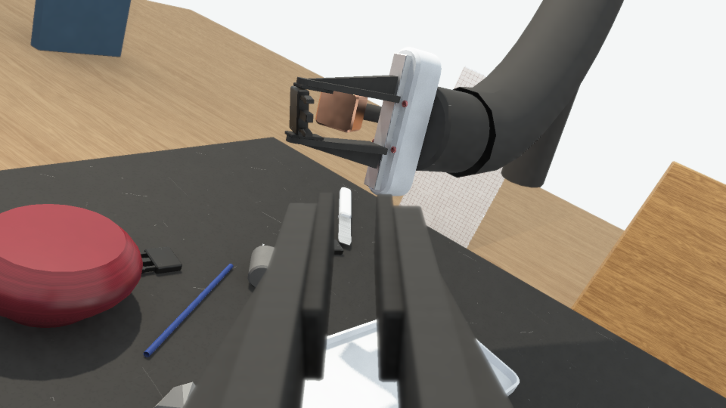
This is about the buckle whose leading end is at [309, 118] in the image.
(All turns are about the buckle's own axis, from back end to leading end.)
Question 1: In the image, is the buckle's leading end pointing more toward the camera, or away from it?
Toward

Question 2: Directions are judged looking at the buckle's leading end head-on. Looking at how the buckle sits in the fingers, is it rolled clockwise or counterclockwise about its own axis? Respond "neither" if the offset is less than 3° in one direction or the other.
Counterclockwise
